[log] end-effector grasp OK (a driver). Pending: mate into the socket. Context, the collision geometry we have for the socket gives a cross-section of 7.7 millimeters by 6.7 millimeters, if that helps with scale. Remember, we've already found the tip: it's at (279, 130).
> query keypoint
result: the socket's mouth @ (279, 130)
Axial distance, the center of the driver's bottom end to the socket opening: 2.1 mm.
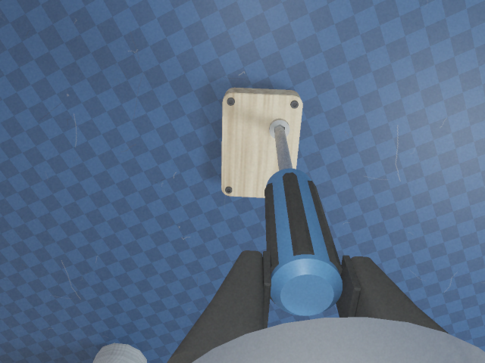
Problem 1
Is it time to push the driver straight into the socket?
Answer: Yes. It's lined up and straight, so slide it straight in.

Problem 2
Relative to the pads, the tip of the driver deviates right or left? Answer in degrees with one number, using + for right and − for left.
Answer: 0

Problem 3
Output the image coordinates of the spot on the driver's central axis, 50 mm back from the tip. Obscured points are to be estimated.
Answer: (284, 159)

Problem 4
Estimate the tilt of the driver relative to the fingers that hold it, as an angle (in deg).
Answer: 0°

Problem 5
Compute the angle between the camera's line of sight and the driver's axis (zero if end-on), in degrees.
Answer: 18°

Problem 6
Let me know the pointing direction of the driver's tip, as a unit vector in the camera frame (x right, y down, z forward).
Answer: [0.04, -0.42, 0.91]

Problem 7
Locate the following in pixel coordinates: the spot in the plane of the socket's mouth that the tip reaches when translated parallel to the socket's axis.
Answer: (279, 130)

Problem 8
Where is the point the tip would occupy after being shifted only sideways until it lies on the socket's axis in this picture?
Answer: (279, 130)
